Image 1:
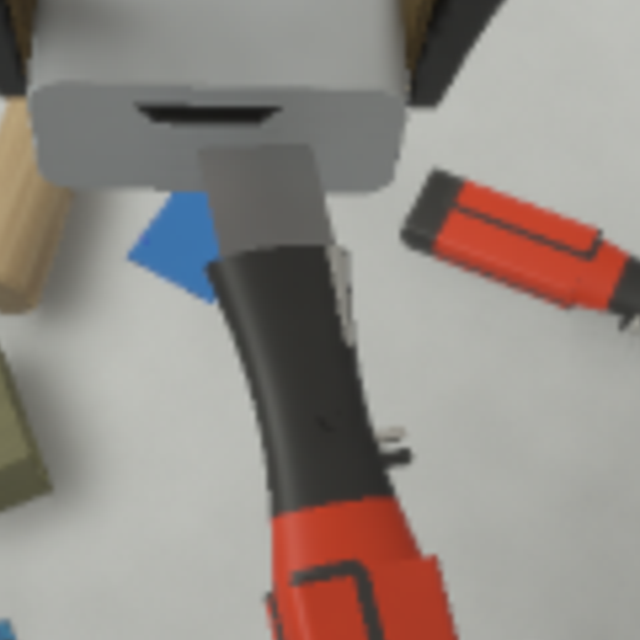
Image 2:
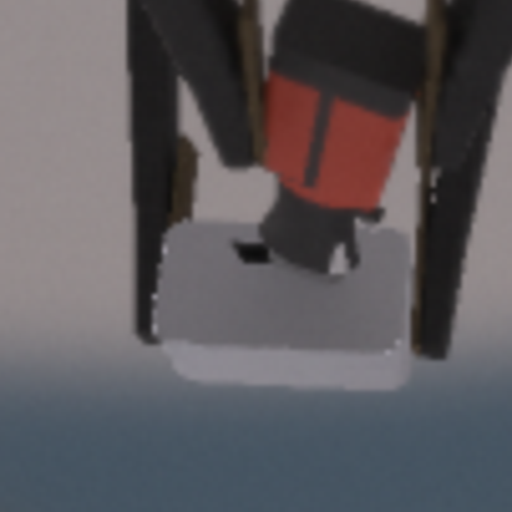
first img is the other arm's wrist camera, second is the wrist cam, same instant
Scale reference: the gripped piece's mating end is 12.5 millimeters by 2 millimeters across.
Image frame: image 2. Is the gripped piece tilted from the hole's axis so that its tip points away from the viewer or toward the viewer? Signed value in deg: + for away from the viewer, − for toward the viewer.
11.1
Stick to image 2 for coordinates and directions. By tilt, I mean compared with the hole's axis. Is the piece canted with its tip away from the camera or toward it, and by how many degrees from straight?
Tip away from the camera, 11.1°
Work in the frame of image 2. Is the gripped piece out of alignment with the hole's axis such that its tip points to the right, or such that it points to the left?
left
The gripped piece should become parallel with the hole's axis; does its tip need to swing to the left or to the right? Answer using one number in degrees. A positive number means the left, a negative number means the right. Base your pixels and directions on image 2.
-8.9
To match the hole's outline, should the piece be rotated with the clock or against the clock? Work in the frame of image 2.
against
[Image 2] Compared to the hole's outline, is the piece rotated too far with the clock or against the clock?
with
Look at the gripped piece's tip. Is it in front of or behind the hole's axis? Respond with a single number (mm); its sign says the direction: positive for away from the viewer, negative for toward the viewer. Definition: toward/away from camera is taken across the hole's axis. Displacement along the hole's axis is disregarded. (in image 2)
-4.9
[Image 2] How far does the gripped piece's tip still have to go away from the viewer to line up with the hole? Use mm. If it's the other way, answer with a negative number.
4.9
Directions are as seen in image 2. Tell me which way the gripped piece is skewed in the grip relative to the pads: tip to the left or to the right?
left
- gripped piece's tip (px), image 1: (251, 149)
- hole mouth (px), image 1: (206, 115)
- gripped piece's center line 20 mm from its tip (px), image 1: (294, 332)
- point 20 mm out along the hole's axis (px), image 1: (202, 293)
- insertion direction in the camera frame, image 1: [0.02, -0.82, 0.57]
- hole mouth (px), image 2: (277, 253)
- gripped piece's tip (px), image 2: (303, 269)
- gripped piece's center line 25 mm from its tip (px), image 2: (315, 214)
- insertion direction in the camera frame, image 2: [0.14, 0.52, 0.84]
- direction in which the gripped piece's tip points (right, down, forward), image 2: [-0.07, 0.41, 0.91]
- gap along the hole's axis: 1.9 mm
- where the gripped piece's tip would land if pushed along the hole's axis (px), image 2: (304, 274)
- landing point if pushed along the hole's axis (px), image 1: (251, 133)
